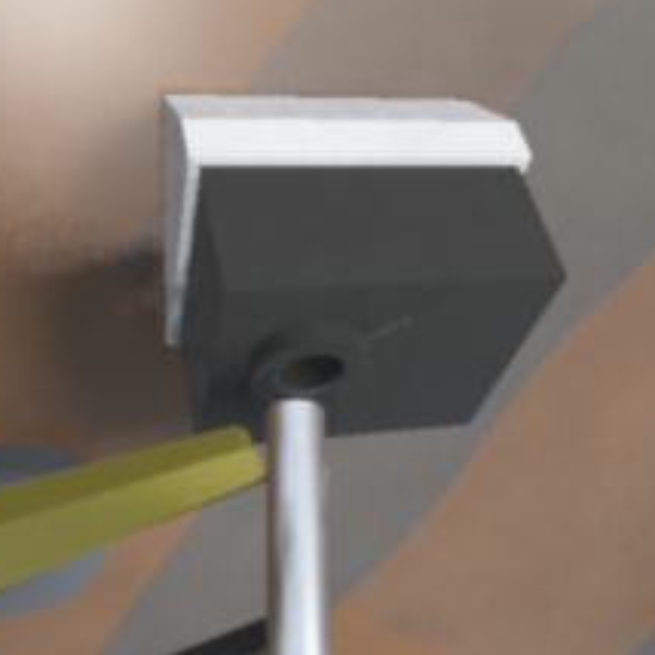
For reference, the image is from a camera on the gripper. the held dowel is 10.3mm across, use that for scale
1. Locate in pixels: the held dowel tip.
(295, 404)
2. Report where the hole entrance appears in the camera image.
(310, 376)
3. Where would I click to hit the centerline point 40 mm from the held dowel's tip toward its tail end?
(297, 629)
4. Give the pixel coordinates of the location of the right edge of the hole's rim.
(343, 368)
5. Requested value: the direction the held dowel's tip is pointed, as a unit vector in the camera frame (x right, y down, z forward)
[-0.02, -0.90, 0.43]
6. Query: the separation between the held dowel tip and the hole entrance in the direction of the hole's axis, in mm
9 mm
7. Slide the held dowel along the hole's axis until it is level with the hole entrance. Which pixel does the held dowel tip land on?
(286, 365)
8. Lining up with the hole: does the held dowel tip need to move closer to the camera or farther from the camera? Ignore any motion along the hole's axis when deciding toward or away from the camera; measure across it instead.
Farther
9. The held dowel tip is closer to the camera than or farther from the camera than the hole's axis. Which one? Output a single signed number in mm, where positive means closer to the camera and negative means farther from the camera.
6
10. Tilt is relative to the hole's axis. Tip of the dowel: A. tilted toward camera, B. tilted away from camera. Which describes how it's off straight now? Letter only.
A
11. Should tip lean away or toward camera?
away
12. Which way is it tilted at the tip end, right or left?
right
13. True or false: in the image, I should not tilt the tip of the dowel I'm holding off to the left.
False
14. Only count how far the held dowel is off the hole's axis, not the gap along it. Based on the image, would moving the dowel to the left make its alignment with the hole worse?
Yes
